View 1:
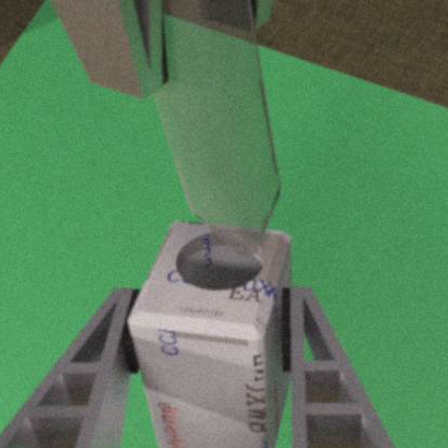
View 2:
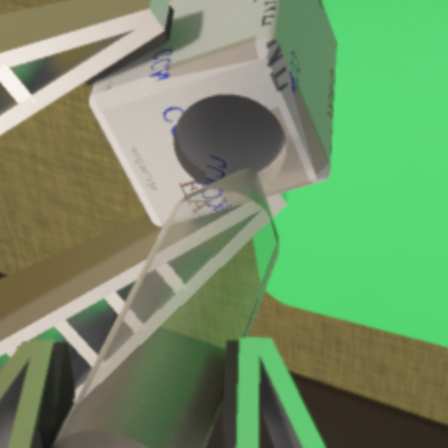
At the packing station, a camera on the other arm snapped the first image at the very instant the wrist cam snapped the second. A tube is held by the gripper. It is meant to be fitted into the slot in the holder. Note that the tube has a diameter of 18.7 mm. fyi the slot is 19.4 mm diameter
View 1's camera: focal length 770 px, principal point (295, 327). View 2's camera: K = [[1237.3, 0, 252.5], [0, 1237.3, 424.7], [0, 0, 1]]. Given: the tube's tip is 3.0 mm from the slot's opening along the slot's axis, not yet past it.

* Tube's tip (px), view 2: (248, 180)
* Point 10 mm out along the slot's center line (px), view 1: (216, 223)
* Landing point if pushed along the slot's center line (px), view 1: (248, 258)
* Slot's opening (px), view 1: (220, 259)
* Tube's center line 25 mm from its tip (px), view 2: (209, 268)
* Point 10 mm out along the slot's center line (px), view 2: (224, 178)
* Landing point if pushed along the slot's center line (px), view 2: (249, 170)
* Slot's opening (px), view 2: (229, 144)
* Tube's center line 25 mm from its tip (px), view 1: (226, 160)
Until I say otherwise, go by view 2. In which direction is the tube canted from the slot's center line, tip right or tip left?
Right
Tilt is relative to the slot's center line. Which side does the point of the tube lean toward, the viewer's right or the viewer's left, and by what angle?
The viewer's right, 10°
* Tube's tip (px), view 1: (247, 248)
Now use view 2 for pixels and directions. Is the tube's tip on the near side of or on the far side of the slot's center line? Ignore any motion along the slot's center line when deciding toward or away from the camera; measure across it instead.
Far side
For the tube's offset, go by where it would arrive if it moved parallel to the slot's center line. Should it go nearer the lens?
Yes
